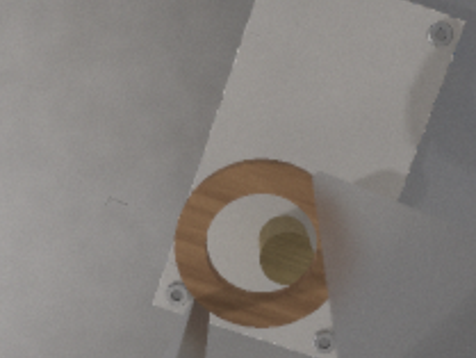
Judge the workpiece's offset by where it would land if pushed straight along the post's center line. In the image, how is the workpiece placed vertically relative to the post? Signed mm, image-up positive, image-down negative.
+9.7 mm
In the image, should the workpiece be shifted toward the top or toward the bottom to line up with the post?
Toward the bottom
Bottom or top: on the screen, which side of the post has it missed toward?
top
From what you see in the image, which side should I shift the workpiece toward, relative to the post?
The right
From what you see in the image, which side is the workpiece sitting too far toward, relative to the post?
The left
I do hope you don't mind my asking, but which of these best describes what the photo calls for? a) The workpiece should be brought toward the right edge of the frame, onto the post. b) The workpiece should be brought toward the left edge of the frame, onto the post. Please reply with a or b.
a
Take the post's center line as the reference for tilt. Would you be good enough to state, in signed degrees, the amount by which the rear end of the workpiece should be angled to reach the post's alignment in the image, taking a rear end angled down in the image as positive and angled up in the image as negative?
-5°
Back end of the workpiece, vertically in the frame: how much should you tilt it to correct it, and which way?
5°, up
